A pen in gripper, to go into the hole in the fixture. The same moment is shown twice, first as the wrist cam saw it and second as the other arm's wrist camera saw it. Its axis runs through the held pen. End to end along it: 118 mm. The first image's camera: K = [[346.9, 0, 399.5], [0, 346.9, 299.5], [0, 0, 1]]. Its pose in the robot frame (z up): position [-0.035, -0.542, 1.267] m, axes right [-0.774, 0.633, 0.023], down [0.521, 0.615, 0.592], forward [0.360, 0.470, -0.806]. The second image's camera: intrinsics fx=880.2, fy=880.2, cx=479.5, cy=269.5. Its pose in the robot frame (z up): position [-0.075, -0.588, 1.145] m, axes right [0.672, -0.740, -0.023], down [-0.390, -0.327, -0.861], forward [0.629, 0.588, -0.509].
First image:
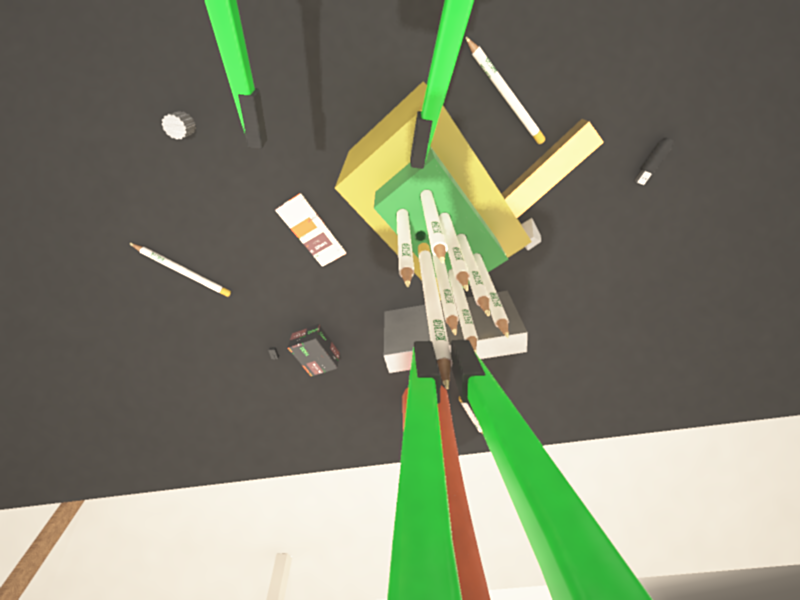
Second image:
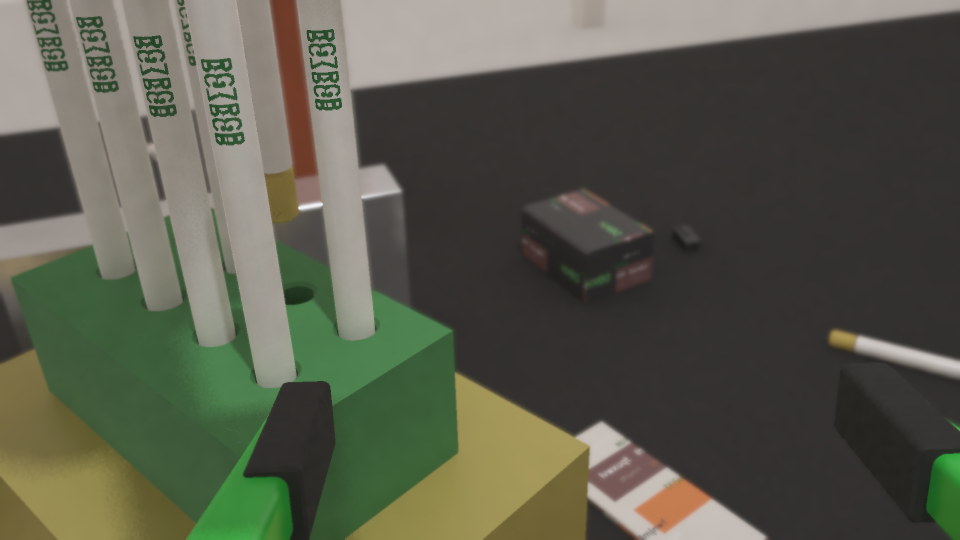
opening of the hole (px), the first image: (420, 236)
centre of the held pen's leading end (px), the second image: (281, 217)
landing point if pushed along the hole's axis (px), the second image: (293, 296)
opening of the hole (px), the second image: (295, 292)
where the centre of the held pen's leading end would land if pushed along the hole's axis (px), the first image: (421, 234)
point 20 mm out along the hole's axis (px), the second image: (283, 212)
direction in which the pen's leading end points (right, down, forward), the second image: [0.02, 0.85, 0.52]
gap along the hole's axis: 19.6 mm
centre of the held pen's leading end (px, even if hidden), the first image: (423, 247)
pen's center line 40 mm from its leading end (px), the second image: (251, 26)
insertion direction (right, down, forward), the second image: [0.02, 0.86, 0.51]
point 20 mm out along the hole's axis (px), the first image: (422, 249)
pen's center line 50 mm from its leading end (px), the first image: (430, 289)
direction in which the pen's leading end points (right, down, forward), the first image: [-0.02, -0.58, 0.81]
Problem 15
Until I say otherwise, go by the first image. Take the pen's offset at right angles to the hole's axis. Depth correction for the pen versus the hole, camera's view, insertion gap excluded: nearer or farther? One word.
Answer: farther
